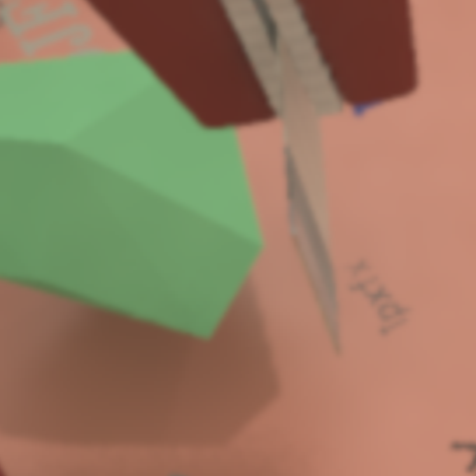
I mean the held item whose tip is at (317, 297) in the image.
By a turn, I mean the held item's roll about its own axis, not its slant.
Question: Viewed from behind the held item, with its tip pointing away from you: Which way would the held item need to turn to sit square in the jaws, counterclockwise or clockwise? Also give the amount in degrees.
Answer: clockwise, 4 deg
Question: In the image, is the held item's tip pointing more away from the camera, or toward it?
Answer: toward
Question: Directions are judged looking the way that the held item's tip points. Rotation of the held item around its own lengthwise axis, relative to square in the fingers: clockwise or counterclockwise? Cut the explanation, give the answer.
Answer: counterclockwise
